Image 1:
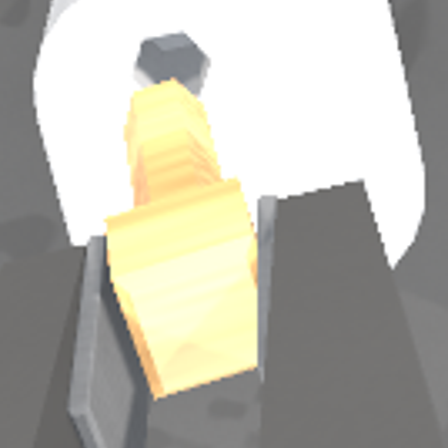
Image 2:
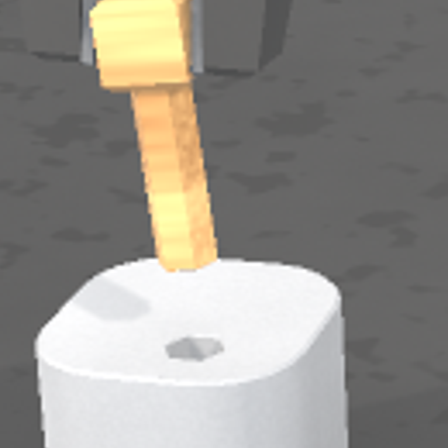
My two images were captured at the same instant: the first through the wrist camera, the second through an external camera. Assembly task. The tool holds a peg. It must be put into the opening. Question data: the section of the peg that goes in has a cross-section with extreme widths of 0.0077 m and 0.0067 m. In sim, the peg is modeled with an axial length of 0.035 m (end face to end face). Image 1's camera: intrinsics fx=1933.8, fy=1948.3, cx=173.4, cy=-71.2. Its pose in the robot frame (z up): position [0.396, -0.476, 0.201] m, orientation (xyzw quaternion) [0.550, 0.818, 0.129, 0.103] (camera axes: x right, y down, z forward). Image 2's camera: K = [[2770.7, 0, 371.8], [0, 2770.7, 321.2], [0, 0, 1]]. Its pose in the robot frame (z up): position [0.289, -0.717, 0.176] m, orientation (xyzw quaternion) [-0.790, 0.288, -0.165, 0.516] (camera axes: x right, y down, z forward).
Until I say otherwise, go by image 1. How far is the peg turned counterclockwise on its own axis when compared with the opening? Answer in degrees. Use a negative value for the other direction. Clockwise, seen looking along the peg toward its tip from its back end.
+3.8
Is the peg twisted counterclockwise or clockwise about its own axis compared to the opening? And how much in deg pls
counterclockwise, 3.8°
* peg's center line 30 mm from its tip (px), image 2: (151, 28)
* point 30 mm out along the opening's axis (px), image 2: (178, 123)
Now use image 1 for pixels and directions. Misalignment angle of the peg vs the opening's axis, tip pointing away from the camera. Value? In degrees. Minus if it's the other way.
-1.1
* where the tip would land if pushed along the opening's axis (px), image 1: (167, 64)
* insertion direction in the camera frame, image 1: [0.03, -0.32, 0.95]
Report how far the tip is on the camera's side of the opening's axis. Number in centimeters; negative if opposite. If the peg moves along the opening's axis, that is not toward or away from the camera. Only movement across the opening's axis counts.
+0.05
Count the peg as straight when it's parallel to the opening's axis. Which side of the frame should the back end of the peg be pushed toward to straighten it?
Left
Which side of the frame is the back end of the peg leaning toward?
Right
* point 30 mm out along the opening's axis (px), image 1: (160, 215)
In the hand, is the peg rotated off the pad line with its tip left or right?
left
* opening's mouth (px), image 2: (194, 347)
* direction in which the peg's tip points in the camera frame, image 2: [0.13, 0.93, 0.33]
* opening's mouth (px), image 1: (171, 69)
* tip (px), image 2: (188, 262)
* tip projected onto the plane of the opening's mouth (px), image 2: (194, 349)
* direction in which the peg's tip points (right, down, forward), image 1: [-0.09, -0.35, 0.93]
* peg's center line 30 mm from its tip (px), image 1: (198, 291)
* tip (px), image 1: (163, 116)
